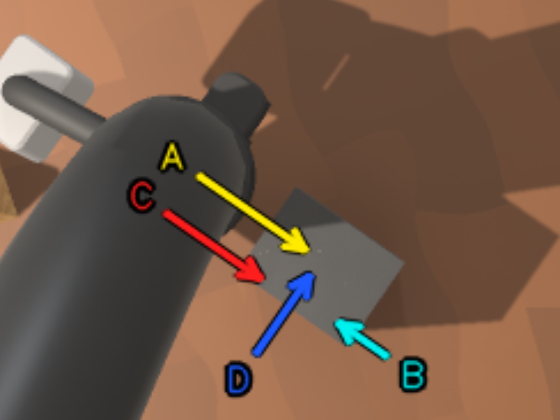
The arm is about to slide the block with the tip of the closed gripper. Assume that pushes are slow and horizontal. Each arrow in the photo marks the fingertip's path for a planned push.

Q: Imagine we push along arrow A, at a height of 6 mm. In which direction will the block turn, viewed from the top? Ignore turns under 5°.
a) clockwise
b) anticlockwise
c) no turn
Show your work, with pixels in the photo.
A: The push goes from (200, 176) to (304, 249).
In the photo, it goes mostly right.
The center of mass is at (320, 263).
The push's line passes through the center of mass.
Pushing right, through the center of mass, slides it with almost no turn.
Answer: c
